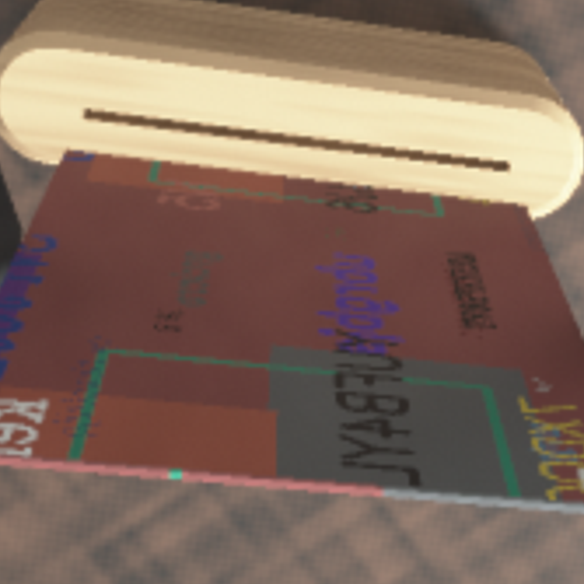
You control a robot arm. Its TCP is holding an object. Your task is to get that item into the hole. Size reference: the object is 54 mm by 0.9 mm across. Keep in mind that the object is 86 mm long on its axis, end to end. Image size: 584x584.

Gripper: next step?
It's lined up and straight, so push it straight in.
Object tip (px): (302, 180)
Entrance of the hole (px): (301, 141)
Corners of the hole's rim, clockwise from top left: (90, 109), (503, 161), (502, 171), (89, 120)
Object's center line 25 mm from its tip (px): (302, 243)
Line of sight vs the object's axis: 15.2 deg
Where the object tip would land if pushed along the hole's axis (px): (301, 141)
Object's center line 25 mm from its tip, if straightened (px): (302, 242)
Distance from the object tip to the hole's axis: 0.1 mm
